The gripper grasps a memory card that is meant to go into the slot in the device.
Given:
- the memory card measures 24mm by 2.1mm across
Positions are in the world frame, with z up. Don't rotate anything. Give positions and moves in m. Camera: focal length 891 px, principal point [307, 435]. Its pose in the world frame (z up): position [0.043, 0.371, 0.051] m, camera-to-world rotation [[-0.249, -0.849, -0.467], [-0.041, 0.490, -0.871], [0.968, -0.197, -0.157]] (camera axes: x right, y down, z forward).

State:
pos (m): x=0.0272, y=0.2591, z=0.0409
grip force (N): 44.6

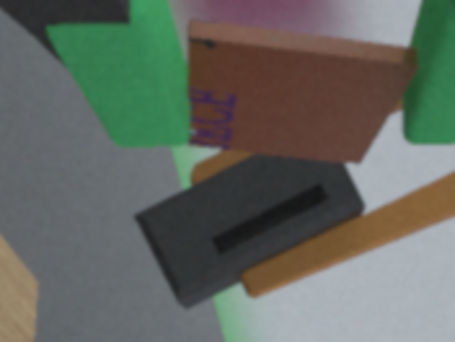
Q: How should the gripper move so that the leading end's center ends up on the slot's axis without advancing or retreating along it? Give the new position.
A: x=0.0308, y=0.2576, z=0.0395
